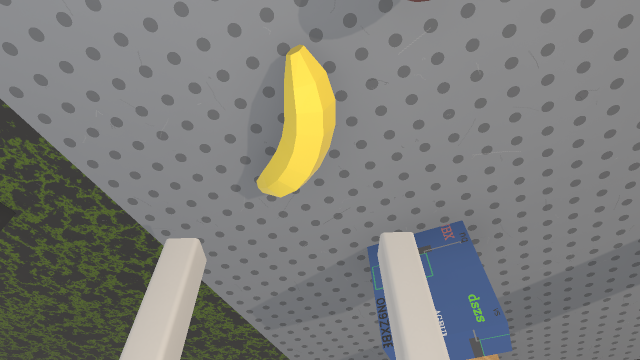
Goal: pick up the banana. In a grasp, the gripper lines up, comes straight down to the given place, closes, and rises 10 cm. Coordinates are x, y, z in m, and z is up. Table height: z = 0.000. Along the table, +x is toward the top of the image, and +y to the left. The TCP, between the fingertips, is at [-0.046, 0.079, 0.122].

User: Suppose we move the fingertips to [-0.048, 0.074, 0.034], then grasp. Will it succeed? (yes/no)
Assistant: no

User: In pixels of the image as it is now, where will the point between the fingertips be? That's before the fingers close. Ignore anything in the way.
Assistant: [307, 120]

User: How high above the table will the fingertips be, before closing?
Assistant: 0.034 m
